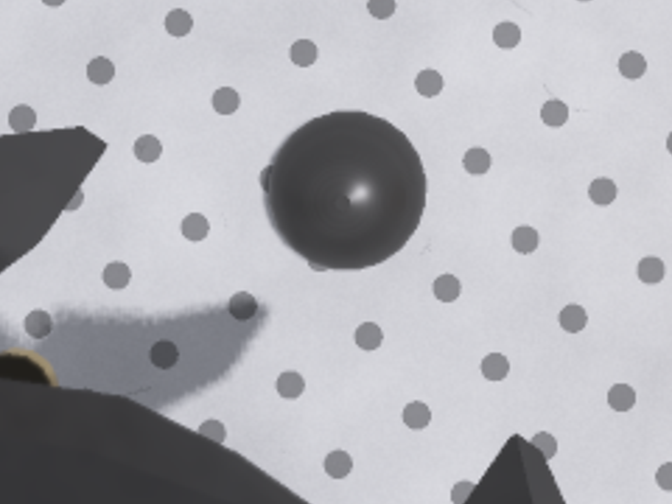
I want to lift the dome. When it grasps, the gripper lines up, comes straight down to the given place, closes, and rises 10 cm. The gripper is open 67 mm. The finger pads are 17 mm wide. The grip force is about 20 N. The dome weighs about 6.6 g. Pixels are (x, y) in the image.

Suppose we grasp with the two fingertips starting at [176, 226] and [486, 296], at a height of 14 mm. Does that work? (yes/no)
no
